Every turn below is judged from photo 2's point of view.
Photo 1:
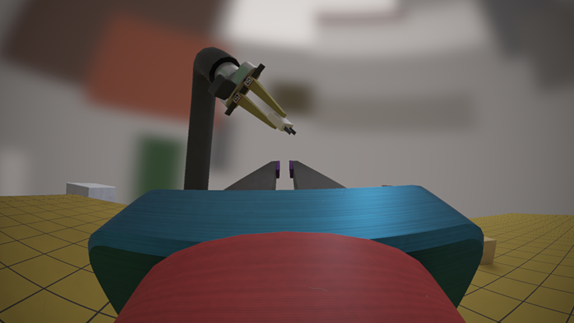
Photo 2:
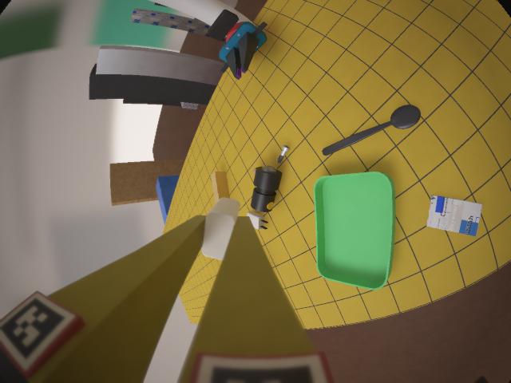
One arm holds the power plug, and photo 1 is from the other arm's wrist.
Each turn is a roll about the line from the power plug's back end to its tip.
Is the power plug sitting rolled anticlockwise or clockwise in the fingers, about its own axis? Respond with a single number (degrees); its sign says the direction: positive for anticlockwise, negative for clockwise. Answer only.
-12
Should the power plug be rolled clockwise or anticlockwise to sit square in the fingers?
Anticlockwise
